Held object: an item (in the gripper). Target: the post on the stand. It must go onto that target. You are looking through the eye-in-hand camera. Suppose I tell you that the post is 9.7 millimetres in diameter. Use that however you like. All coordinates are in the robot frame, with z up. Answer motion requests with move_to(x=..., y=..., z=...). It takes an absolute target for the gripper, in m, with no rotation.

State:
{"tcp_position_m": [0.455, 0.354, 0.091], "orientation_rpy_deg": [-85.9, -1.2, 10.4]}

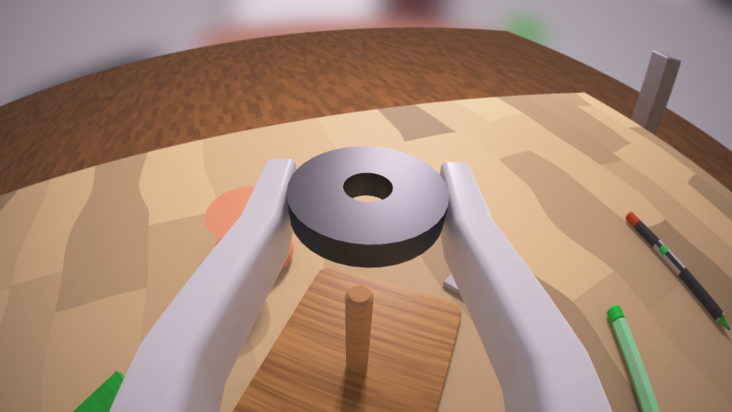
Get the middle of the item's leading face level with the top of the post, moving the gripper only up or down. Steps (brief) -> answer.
Now at [0.455, 0.354, 0.091]
Move by [0.000, 0.000, -0.034]
x: 0.455 + 0.000 = 0.455
y: 0.354 + 0.000 = 0.354
z: 0.091 - 0.034 = 0.057
Answer: move_to(x=0.455, y=0.354, z=0.057)
